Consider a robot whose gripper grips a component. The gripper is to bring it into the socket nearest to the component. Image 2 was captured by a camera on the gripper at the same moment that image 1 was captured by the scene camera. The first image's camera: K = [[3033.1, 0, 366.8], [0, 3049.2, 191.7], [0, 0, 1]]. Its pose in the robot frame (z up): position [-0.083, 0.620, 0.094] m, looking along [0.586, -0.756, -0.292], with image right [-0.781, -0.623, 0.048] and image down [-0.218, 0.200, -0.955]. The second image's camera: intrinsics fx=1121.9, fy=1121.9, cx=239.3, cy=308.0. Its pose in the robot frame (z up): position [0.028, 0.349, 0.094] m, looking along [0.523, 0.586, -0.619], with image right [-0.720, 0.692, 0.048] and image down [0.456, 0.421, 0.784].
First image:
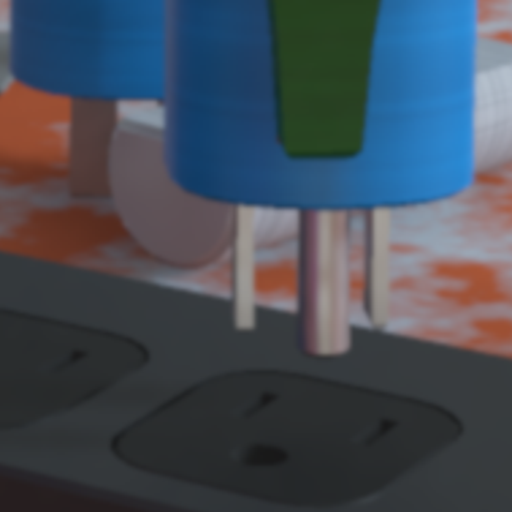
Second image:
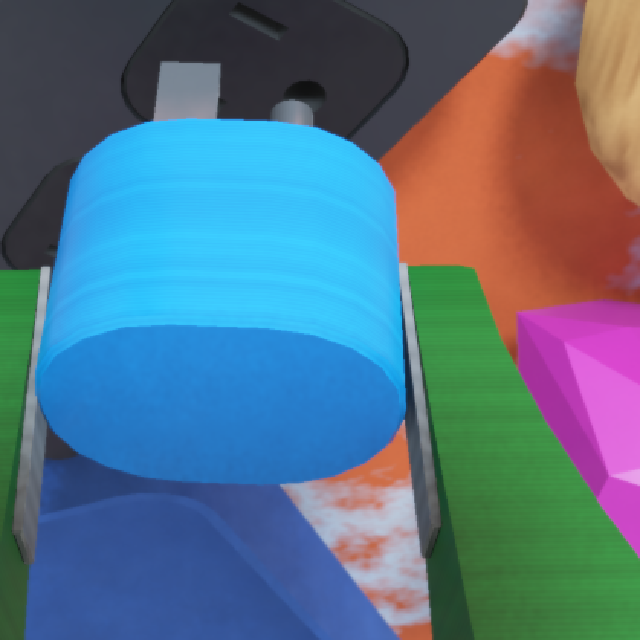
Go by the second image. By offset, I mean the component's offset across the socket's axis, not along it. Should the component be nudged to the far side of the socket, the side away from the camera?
Yes
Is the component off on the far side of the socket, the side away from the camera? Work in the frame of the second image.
No
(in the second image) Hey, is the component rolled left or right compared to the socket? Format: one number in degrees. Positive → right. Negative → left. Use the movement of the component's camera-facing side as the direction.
-33.4
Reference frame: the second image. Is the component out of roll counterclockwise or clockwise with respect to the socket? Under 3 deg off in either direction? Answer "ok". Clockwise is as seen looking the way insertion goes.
counterclockwise
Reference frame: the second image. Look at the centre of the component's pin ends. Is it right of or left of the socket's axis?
left
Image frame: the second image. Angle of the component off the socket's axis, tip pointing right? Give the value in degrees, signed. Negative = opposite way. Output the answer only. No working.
5.4
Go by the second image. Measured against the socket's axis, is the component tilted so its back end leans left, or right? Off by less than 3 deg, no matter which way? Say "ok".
left
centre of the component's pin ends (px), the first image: (315, 336)
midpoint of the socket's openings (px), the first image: (289, 435)
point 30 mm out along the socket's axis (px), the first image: (302, 121)
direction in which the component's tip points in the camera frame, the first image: [-0.01, 0.98, 0.21]
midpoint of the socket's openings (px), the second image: (264, 77)
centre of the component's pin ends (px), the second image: (239, 111)
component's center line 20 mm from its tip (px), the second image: (230, 248)
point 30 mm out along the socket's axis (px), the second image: (282, 272)
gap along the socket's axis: 8.4 mm
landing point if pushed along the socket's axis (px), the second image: (235, 62)
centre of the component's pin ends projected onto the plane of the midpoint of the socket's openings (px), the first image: (311, 421)
